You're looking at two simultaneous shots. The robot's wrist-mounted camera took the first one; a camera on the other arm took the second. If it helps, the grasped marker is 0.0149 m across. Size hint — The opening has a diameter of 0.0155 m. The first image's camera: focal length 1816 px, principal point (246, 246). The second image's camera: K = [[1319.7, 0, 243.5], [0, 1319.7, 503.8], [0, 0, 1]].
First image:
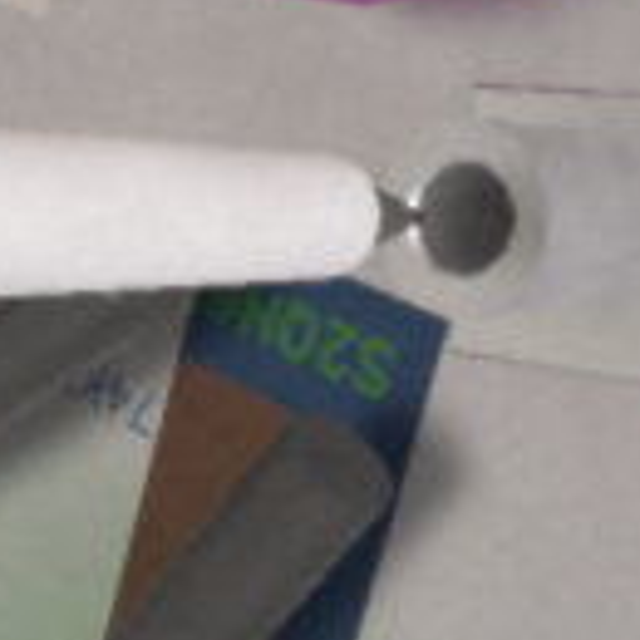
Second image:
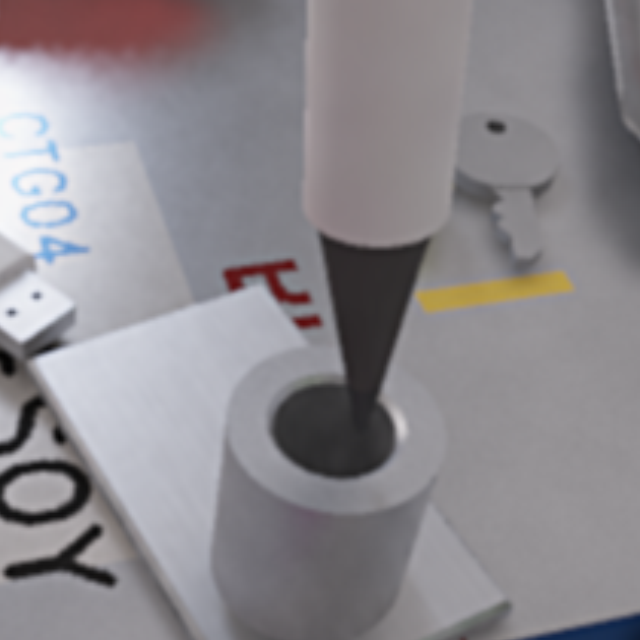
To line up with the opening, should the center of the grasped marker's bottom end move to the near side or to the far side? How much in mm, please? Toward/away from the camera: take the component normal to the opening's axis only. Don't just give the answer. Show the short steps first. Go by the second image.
The second image: leading end at (361, 429), opening at (336, 425)
The first image: leading end at (420, 217), opening at (460, 218)
Let g be the gap along the axis, d the offset away from the second image's camera, and s the offset to the right in the second image
s ≈ 3.1 mm
In the second image it looks 0.1 mm out along the axis: 0.67 g + 0.75 d - 0.01 s = 0.1
In the first image it looks 5.5 mm out along the axis: 0.52 g - 0.58 d + 0.62 s = 5.5
Solving: g = 3.5 mm, d = -3.0 mm
So: 3.0 mm to the far side

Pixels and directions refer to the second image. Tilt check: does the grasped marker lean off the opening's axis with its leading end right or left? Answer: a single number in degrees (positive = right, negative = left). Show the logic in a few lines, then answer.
Leading end at (361, 429)
30 mm back along its center line: (376, 208)
If it were straight, that would be at (408, 234)
The difference has a component of 37.9 px left
At about 9.91 px/mm, that's 37.9 / 9.91 = 3.8 mm
Its tail end leans asin(3.8 / 30) = 7° that way, so its leading end points right
So: +7

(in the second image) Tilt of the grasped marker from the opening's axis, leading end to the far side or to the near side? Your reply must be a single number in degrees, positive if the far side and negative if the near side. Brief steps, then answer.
Leading end at (361, 429)
30 mm back along its center line: (376, 208)
If it were straight, that would be at (408, 234)
The difference has a component of 22.9 px to the far side
At about 6.43 px/mm, that's 22.9 / 6.43 = 3.6 mm
Its tail end leans asin(3.6 / 30) = 7° that way, so its leading end points to the near side
So: -7

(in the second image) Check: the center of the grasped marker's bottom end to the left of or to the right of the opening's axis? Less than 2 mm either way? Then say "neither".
Right
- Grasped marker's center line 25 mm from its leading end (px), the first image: (340, 216)
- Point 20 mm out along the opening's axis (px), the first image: (377, 217)
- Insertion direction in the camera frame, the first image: [0.62, -0.01, 0.78]
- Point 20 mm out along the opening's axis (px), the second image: (362, 306)
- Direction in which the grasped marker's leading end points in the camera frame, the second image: [0.01, 0.72, 0.70]
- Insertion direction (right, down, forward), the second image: [-0.09, 0.61, 0.79]
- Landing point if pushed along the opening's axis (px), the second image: (356, 448)
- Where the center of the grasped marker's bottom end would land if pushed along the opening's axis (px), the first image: (433, 217)

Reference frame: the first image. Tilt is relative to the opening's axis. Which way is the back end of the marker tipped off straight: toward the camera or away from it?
The back end is tipped toward the camera.
